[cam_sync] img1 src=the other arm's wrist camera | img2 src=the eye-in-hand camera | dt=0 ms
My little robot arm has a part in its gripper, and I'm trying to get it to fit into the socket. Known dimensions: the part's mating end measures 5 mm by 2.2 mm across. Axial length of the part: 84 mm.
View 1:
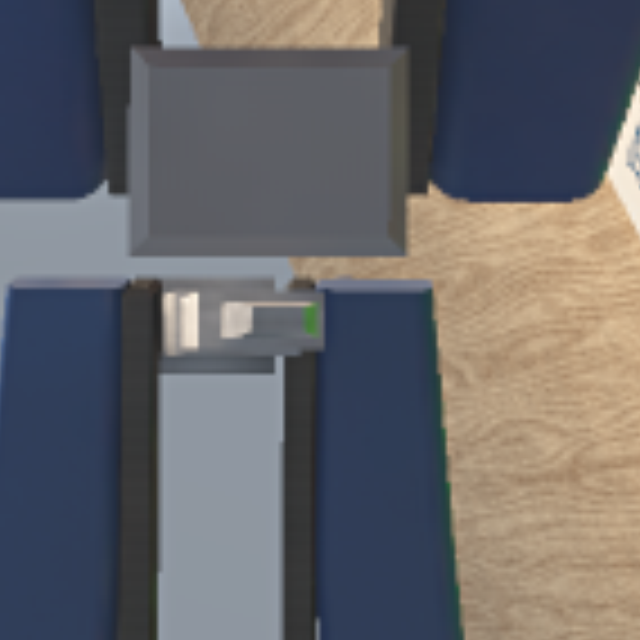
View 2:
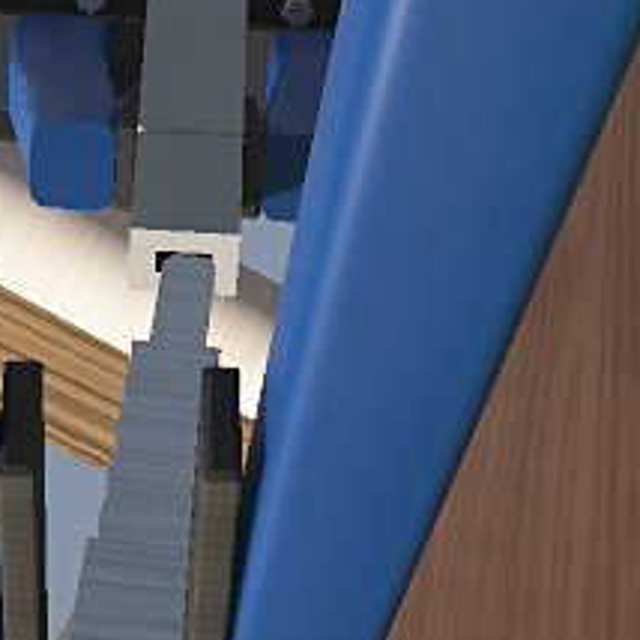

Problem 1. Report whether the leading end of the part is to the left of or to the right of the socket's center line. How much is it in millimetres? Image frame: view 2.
0.7 mm right

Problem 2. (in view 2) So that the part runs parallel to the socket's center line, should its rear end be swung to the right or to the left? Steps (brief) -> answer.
Tip at [190, 261]
30 mm back along its center line: [155, 479]
If it were straight, that would be at [179, 500]
The difference has a component of 24.9 px to the left
At about 11.8 px/mm, that's 24.9 / 11.8 = 2.1 mm
Its rear end leans asin(2.1 / 30) = 4° that way, so its tip points to the right
Answer: right

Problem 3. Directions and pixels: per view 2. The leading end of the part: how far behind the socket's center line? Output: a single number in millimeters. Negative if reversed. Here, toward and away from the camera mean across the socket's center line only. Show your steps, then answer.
Tip at [190, 261], socket at [183, 262]
Gap along the axis ≈ 11.7 mm
Pushed straight in, it lands at [194, 180]
Its miss has a component of 82.7 px toward the viewer
Scale that way ≈ 7.65 px/mm
Offset = 82.7 / 7.65 = 10.8 mm
Answer: -10.8

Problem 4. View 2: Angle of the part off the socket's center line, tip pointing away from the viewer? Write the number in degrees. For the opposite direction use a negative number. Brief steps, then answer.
If it were straight, the part would be seen about 42° from end-on
It's seen about 38° from end-on
Its rear end leans 42 - 38 = 4° toward the viewer, so its tip points away from the viewer
Answer: 4
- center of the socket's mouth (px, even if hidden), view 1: [269, 137]
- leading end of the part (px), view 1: [278, 319]
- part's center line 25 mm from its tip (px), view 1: [250, 322]
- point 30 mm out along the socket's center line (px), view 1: [269, 132]
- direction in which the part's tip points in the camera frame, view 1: [0.12, -0.15, -0.98]
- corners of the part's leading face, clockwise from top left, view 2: [174, 254], [208, 257], [207, 269], [173, 265]
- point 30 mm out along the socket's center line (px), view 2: [172, 482]
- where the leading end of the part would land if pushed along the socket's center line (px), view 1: [278, 334]
